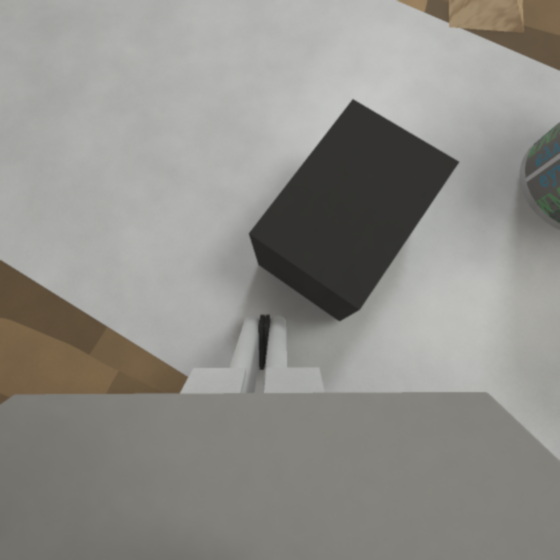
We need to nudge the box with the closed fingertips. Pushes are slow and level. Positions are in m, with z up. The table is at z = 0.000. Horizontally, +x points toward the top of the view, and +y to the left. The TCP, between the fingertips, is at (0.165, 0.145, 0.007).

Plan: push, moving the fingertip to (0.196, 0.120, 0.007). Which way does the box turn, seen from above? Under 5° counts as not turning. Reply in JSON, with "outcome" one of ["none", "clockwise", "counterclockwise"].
{"outcome": "none"}

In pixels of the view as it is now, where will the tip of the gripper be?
(311, 275)

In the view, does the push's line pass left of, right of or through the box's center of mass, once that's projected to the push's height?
Through it
